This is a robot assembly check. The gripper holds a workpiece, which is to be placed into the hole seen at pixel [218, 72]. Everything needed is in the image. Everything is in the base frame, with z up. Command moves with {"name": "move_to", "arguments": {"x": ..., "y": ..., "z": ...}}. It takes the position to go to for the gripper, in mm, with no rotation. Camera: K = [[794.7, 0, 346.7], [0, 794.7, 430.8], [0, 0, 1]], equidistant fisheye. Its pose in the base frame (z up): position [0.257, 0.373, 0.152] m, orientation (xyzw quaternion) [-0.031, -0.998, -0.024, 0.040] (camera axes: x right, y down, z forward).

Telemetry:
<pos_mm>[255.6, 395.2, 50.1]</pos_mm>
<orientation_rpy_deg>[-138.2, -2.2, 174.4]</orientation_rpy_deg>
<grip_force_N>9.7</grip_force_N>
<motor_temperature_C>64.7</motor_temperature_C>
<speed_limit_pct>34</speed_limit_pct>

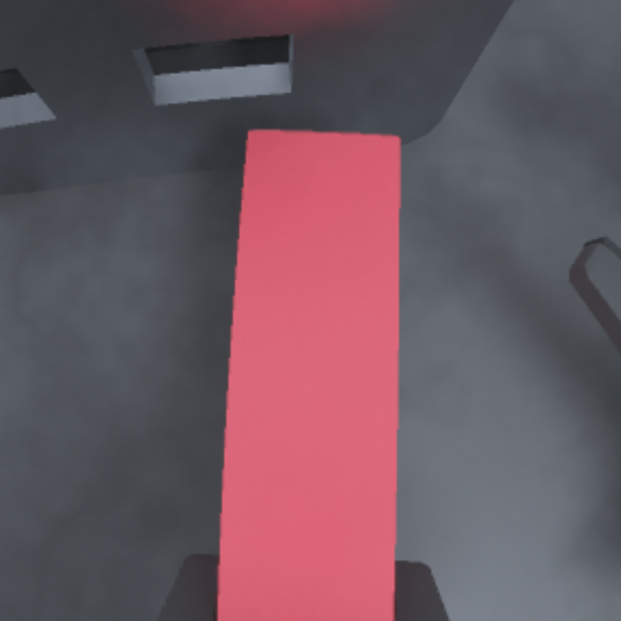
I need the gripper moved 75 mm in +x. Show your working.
Now at [255.6, 395.2, 50.1]
Move by [75.0, 0.0, 0.0]
x: 255.6 + 75.0 = 330.6
y: 395.2 + 0.0 = 395.2
z: 50.1 + 0.0 = 50.1
Answer: {"name": "move_to", "arguments": {"x": 330.6, "y": 395.2, "z": 50.1}}
